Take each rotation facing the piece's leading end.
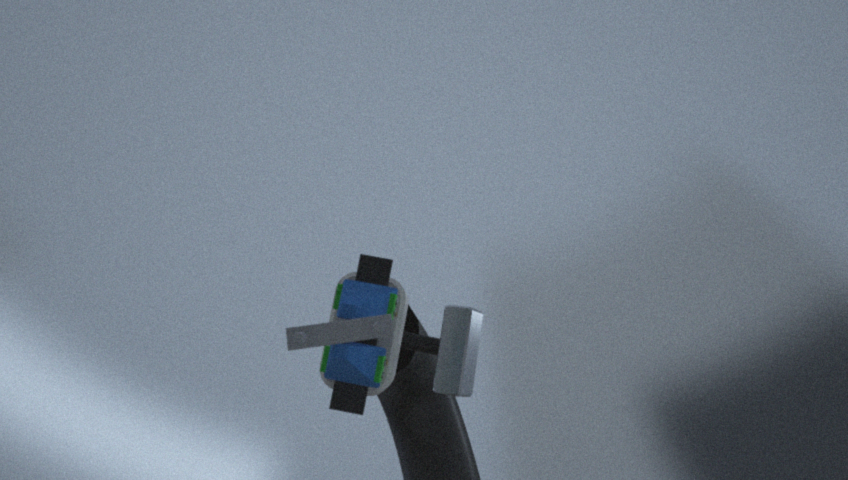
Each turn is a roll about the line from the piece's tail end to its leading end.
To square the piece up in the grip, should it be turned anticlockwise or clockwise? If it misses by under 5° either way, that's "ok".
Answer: clockwise
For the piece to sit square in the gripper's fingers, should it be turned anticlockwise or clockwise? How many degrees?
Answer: clockwise, 18°
